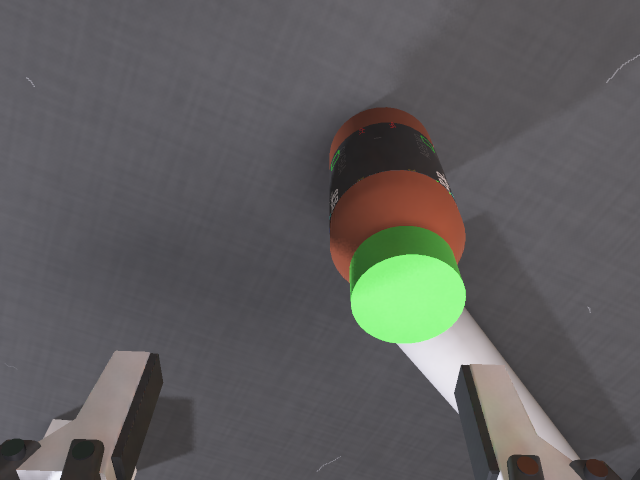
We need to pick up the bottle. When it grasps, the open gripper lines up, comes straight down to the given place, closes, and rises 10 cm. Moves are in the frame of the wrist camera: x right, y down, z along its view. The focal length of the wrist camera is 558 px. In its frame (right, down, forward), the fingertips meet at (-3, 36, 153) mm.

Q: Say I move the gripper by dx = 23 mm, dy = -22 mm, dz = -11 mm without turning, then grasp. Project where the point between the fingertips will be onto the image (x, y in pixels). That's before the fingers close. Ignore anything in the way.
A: (398, 298)

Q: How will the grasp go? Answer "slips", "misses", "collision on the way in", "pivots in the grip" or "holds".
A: holds
